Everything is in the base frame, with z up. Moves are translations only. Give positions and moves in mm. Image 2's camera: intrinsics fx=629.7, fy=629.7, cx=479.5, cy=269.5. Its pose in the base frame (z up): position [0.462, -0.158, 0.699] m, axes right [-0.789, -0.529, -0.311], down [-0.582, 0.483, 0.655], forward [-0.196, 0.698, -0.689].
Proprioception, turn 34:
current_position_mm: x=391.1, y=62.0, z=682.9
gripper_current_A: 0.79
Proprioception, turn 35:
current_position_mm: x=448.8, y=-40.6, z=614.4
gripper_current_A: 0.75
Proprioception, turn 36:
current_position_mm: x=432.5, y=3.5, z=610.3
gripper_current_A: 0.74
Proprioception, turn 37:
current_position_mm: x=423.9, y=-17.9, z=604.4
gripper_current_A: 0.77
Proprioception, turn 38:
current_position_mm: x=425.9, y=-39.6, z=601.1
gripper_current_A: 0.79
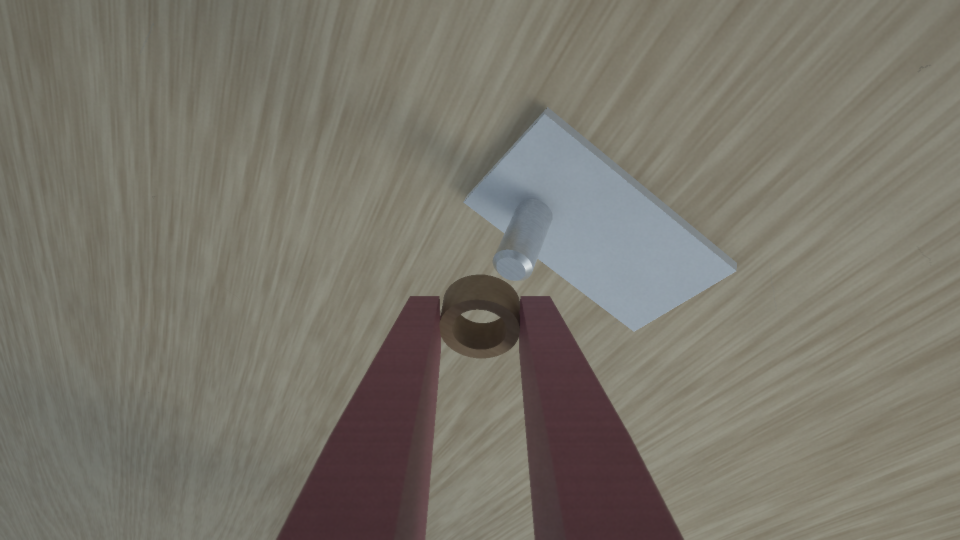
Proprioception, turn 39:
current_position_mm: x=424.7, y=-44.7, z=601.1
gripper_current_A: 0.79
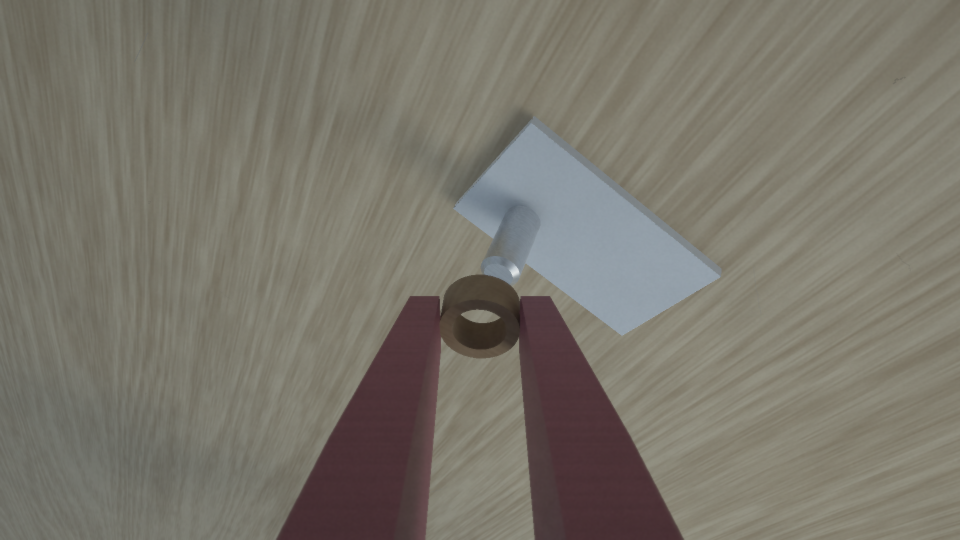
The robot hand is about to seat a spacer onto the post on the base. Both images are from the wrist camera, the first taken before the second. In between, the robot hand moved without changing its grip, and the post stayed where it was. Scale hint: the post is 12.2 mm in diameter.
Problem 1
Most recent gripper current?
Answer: 0.79 A
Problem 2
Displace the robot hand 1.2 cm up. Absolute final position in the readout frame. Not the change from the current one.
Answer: x=424.7, y=-44.7, z=613.1
